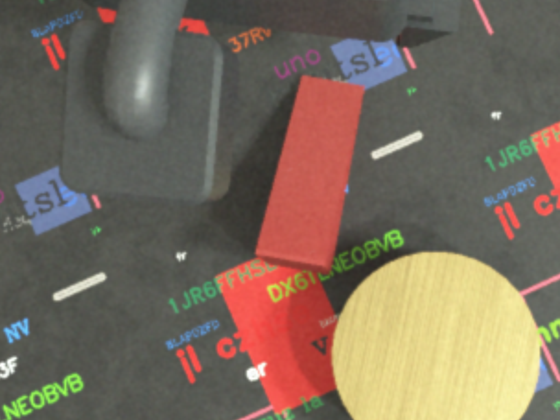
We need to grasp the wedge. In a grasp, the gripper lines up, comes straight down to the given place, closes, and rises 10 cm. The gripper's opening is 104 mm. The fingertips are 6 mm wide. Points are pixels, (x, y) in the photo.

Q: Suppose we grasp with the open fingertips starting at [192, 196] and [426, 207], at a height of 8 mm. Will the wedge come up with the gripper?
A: Yes.
